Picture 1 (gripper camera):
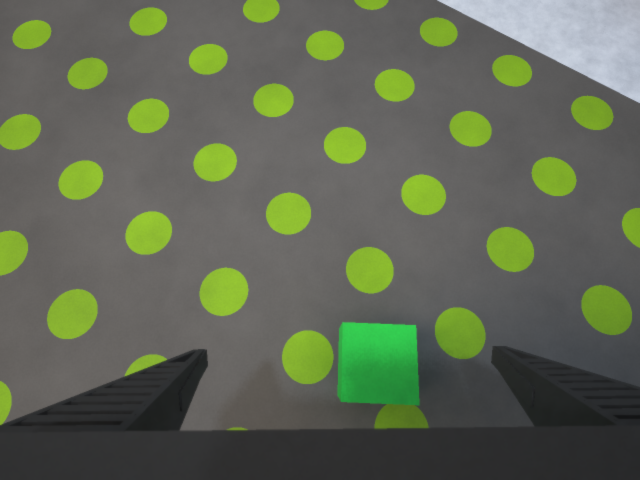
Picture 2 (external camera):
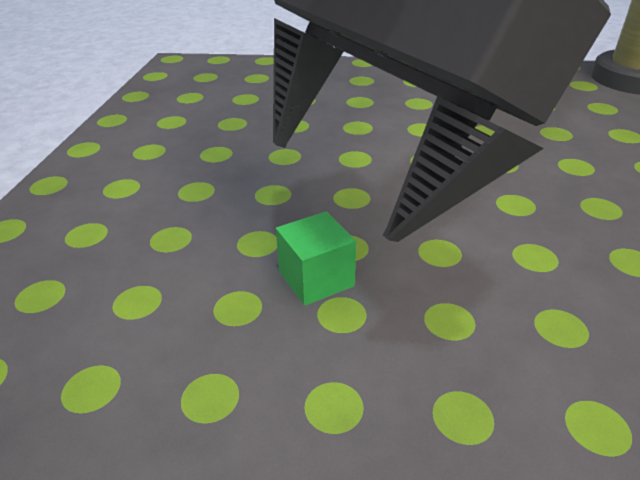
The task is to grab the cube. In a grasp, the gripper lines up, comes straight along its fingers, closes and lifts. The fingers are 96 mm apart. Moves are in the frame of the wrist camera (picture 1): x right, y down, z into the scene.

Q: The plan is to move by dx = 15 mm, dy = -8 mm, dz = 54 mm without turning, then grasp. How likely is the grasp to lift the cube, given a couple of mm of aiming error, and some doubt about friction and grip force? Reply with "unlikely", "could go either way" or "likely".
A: could go either way
